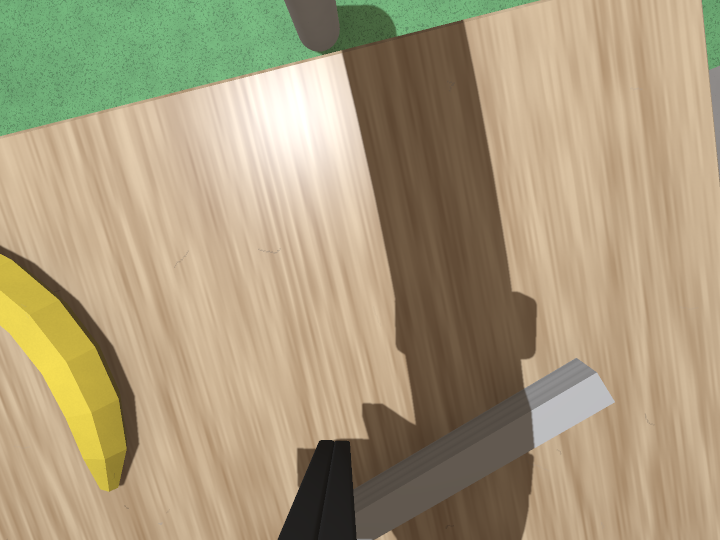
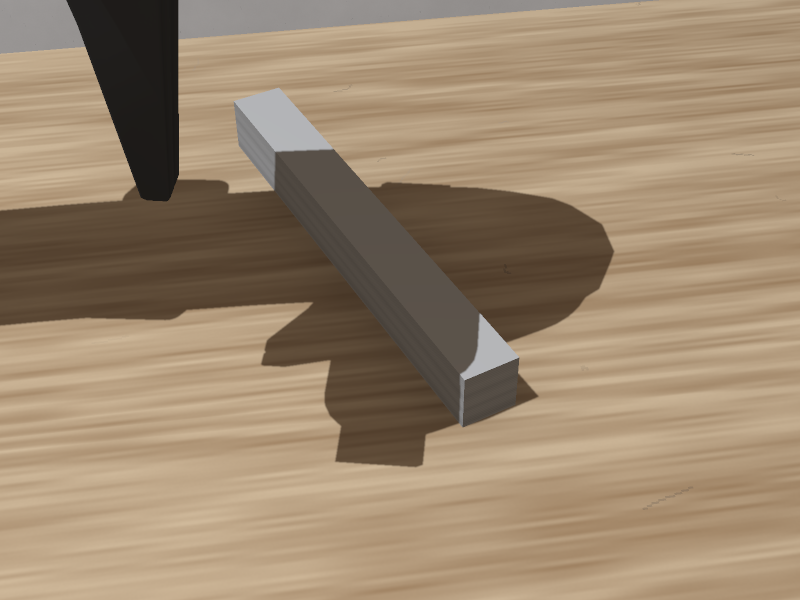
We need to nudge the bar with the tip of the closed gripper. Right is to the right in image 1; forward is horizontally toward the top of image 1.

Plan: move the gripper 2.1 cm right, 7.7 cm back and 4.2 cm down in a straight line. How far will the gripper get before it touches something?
All the way
